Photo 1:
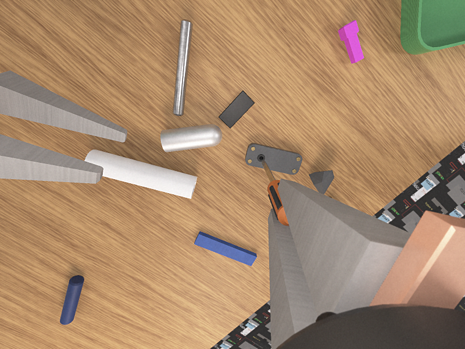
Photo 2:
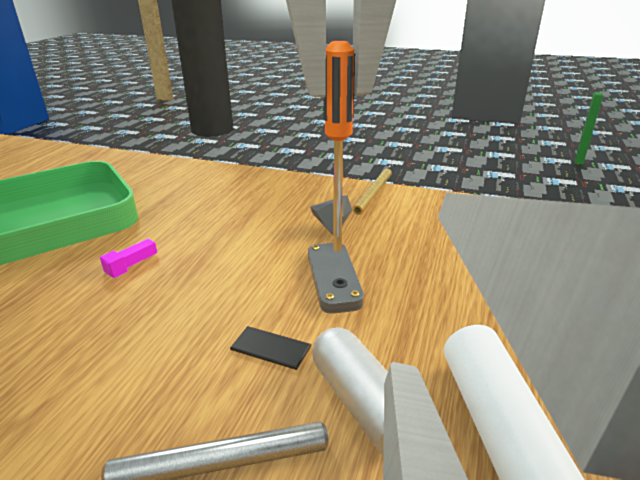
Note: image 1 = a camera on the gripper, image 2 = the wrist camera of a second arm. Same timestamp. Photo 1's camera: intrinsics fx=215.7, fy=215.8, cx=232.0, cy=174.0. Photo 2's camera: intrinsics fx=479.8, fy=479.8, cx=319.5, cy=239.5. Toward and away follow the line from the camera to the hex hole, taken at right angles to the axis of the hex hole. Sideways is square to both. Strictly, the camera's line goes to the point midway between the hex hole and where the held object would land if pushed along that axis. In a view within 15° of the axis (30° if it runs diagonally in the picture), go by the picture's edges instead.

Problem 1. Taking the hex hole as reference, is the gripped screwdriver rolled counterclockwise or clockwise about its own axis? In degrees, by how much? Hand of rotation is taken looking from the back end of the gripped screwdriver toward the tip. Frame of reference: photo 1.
Hard to tell from this view: probably between 19.0 deg clockwise and 20.0 deg counterclockwise. I'd look again from closer, or from another side.
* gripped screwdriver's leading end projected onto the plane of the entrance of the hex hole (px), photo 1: [260, 156]
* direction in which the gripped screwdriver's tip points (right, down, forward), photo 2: [0.01, 0.85, 0.52]
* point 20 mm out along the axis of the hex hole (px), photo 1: [263, 163]
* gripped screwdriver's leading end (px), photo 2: [337, 249]
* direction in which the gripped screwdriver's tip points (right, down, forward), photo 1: [0.00, -0.33, 0.94]
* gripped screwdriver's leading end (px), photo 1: [263, 162]
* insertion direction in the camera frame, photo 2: [0.01, 0.85, 0.52]
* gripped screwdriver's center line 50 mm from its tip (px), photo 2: [338, 168]

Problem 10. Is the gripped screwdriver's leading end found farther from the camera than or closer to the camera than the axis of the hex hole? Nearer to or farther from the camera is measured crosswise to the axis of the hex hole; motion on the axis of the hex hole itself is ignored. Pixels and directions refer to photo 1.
closer

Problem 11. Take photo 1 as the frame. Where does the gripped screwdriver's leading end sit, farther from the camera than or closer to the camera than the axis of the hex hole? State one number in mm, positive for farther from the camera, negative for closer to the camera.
-2.1
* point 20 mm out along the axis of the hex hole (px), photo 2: [340, 254]
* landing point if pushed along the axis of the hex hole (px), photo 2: [337, 283]
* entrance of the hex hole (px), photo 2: [340, 282]

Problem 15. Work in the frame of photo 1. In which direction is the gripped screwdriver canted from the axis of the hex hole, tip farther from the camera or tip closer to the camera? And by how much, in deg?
0.0 deg
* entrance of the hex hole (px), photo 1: [261, 158]
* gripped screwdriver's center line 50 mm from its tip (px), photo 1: [272, 179]

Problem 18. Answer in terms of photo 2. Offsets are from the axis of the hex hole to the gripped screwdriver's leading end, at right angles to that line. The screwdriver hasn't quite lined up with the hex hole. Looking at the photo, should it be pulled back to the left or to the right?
It should be pulled back to the right.

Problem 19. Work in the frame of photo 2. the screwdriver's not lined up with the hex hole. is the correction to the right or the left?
to the right
